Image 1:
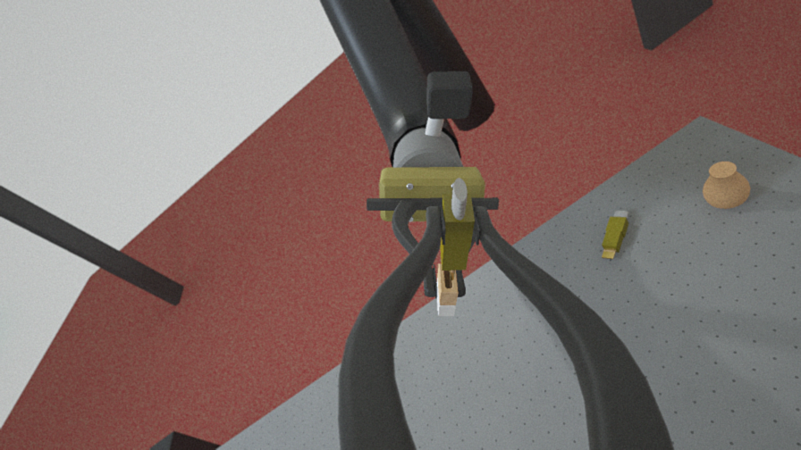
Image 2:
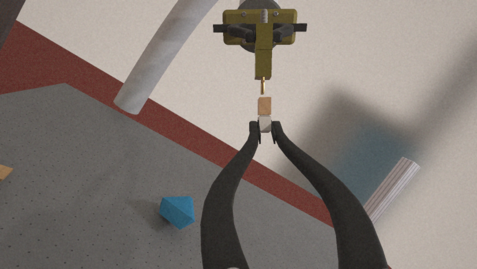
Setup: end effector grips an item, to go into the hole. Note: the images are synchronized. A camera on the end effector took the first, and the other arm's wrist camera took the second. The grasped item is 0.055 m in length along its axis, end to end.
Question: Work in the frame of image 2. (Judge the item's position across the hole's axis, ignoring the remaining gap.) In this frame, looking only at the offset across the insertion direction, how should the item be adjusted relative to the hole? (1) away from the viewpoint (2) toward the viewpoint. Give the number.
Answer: 1

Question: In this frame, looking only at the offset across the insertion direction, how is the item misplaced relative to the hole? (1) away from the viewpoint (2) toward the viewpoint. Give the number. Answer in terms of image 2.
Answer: 2

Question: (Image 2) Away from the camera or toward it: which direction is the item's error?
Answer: Toward the camera.

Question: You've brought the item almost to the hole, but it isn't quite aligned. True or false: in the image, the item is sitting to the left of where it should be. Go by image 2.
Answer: True

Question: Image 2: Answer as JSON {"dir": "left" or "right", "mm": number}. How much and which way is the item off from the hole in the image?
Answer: {"dir": "left", "mm": 1}

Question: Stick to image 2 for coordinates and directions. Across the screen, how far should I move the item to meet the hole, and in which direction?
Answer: 1 mm to the right
